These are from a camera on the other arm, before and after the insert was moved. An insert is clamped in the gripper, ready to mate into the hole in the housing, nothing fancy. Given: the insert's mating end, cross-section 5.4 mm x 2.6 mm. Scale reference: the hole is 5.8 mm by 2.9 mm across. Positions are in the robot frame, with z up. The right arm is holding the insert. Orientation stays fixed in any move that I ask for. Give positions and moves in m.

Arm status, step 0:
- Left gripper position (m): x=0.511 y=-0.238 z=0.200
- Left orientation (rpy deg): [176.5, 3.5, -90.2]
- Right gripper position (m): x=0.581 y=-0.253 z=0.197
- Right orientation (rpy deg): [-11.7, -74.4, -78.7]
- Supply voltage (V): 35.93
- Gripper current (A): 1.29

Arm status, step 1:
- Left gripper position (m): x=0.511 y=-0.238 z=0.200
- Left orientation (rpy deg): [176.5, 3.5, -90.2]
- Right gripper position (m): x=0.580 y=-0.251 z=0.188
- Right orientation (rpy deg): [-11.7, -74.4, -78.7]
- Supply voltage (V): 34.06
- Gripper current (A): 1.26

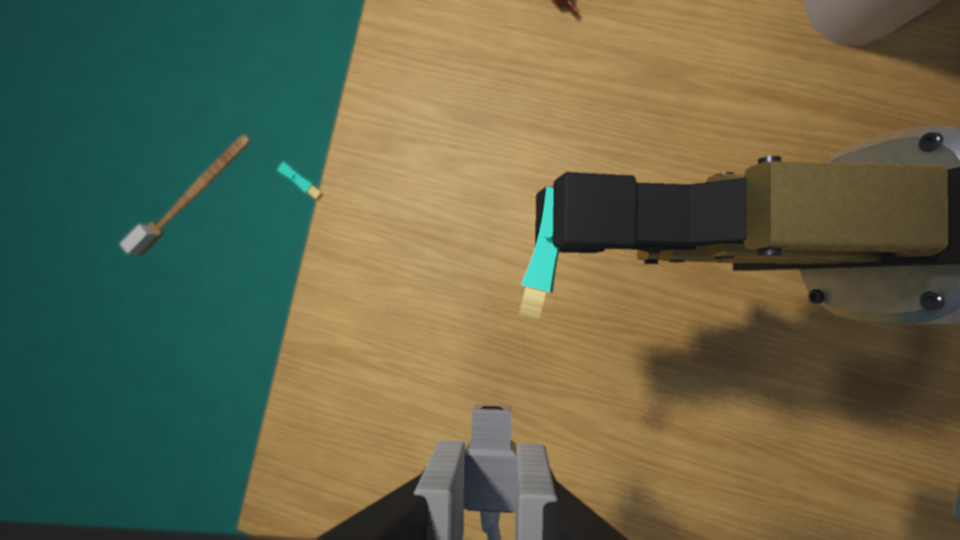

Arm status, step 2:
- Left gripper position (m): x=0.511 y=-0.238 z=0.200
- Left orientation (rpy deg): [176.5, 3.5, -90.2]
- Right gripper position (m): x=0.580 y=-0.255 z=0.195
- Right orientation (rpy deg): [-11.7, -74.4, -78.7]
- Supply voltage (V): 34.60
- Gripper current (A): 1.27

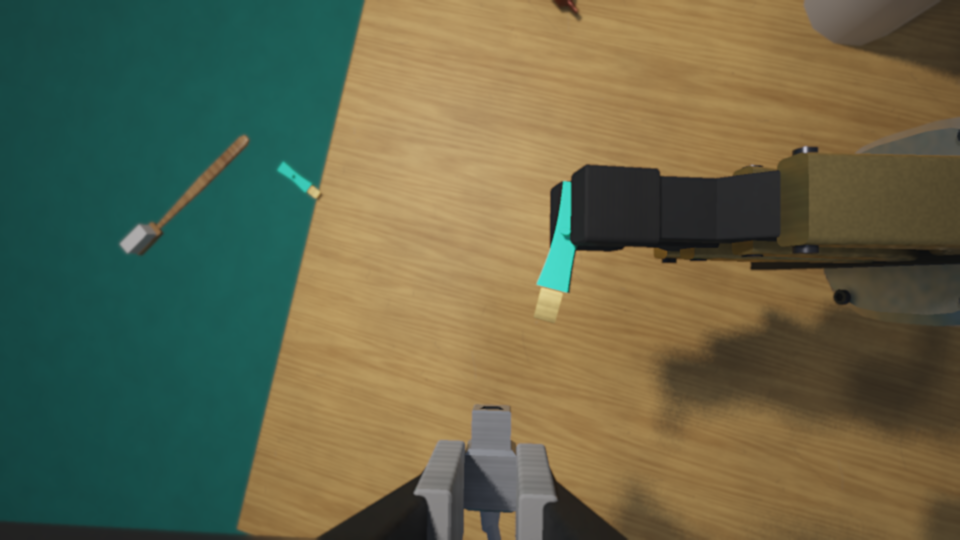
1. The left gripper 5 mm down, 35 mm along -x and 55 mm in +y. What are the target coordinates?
x=0.476 y=-0.183 z=0.195
